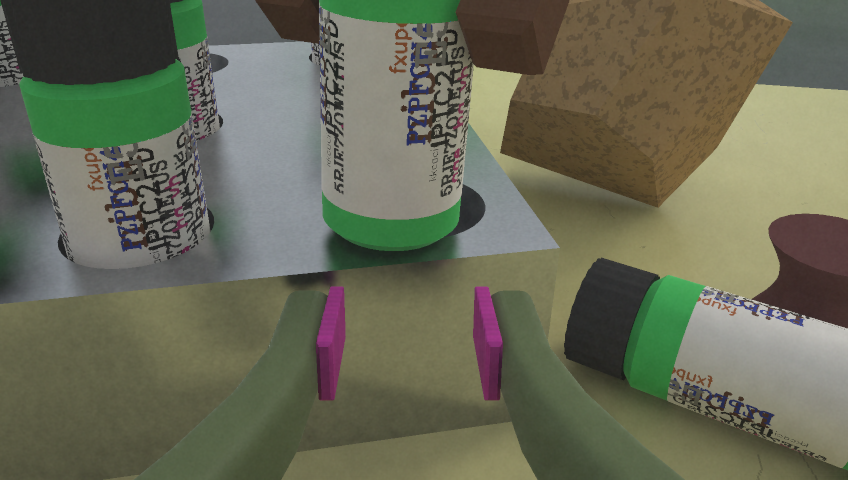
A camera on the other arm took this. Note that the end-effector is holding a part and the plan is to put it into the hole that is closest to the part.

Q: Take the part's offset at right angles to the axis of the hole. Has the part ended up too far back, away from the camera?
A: No
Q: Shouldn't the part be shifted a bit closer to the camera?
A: No
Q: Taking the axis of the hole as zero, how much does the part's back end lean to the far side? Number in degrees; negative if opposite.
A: +1
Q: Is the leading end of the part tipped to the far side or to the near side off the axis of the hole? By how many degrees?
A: 1 deg to the near side
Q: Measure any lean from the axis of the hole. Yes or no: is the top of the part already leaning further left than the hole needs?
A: no
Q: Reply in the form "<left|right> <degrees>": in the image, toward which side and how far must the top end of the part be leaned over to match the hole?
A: left 2
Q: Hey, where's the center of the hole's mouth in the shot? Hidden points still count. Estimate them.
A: (416, 204)
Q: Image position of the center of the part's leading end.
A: (390, 222)
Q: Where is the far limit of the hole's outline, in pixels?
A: (415, 175)
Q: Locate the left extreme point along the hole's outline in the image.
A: (346, 204)
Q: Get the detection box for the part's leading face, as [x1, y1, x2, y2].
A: [333, 196, 446, 251]
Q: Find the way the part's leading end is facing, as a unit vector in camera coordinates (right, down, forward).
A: [-0.05, 0.87, 0.49]
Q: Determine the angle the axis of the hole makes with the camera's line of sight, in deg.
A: 62
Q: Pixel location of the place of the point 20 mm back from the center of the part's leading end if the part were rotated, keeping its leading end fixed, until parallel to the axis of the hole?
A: (389, 115)
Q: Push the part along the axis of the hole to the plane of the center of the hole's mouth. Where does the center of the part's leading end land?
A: (390, 226)
